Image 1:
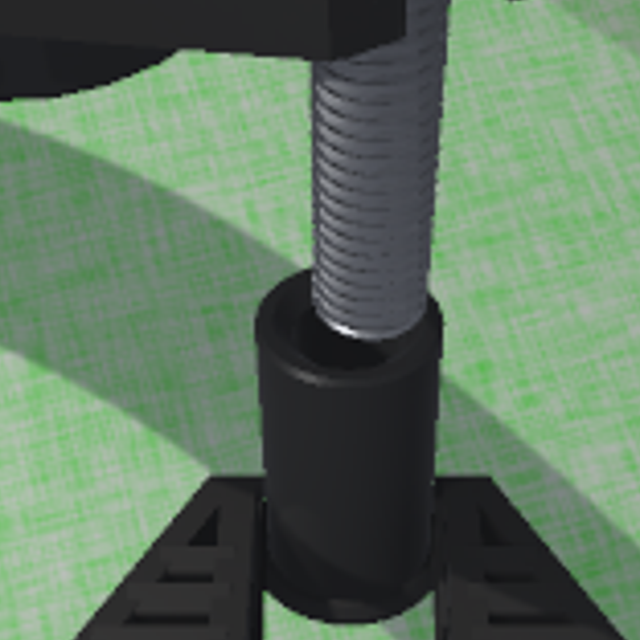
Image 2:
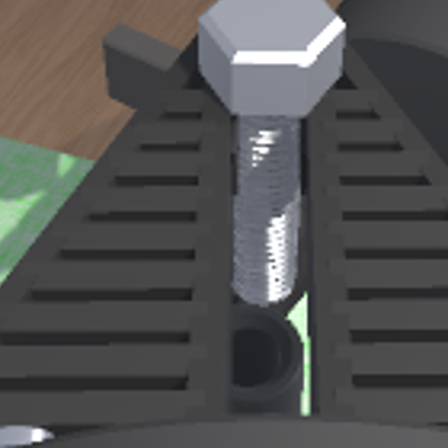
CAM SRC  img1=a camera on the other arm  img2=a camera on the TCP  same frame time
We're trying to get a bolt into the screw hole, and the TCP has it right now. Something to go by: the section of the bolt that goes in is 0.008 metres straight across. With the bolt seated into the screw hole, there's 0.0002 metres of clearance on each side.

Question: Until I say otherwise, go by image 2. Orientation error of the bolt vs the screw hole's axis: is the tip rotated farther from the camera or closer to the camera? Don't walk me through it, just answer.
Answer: Closer
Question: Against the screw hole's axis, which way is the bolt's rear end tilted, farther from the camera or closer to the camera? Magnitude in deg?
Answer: Farther, 4 deg
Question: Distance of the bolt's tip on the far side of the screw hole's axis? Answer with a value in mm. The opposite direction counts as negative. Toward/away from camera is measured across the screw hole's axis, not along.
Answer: 5.8
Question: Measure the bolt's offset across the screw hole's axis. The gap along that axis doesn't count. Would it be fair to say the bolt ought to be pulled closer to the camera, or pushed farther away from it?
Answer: pulled
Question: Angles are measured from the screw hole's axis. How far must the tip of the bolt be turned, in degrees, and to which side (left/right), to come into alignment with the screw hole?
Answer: 2 degrees, right
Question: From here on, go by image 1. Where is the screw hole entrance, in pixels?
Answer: (349, 318)
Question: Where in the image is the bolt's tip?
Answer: (370, 301)
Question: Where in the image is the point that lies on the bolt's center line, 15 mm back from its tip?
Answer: (376, 120)
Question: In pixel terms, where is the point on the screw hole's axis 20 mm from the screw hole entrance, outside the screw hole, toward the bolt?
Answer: (349, 78)
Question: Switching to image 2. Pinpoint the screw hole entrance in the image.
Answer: (247, 351)
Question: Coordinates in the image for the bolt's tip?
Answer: (262, 280)
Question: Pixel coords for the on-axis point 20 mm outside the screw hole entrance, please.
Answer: (244, 258)
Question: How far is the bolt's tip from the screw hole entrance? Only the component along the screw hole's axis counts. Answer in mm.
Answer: 6.7 mm
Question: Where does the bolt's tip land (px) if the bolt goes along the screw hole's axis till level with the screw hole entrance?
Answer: (263, 310)
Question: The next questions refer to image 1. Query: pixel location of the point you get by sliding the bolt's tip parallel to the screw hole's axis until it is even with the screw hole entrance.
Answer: (369, 373)
